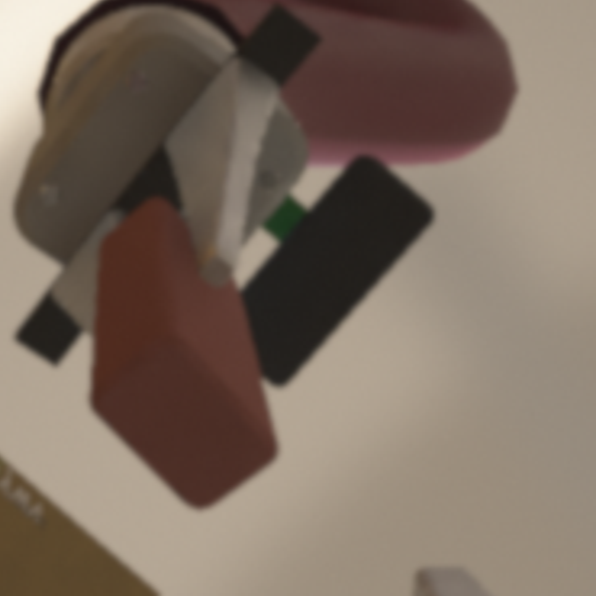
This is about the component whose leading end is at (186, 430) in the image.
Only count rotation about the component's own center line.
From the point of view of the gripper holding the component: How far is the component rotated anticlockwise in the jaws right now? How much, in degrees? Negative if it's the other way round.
+13

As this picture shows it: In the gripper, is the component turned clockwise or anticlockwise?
clockwise
